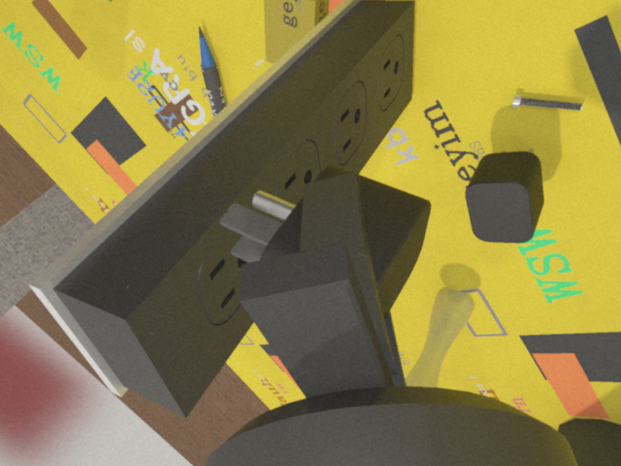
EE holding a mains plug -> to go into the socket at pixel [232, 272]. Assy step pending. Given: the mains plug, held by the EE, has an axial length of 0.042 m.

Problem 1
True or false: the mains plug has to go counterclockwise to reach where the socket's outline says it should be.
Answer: False.
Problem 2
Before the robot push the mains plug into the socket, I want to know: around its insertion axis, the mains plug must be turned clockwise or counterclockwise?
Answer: Clockwise
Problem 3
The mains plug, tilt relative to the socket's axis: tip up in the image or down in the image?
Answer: Up
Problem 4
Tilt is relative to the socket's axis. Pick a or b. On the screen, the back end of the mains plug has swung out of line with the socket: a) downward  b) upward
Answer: a
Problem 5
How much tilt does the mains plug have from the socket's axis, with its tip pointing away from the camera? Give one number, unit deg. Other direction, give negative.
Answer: -4.6
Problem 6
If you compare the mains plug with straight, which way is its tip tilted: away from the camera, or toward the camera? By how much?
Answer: Toward the camera, 4.6 degrees
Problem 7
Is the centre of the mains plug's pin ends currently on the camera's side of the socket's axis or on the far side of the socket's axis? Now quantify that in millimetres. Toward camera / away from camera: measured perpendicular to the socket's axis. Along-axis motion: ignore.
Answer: 18 mm to the camera's side
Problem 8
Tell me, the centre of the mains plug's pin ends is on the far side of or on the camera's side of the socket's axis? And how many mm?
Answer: 18 mm to the camera's side
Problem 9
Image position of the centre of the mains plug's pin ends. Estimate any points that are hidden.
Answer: (243, 214)
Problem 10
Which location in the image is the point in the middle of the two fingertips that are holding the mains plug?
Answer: (348, 235)
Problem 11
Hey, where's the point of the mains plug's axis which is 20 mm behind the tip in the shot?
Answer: (311, 244)
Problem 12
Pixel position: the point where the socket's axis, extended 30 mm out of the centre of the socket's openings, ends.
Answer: (323, 301)
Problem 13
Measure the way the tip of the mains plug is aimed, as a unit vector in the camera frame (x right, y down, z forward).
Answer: [-0.83, -0.40, 0.38]
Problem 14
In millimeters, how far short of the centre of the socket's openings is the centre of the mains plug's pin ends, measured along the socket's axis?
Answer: 9 mm
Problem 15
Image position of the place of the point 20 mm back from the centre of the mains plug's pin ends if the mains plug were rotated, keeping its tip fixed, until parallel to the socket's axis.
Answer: (313, 231)
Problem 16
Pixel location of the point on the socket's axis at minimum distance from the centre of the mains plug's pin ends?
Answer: (259, 280)
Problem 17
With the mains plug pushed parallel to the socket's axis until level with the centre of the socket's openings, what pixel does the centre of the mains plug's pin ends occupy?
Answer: (214, 206)
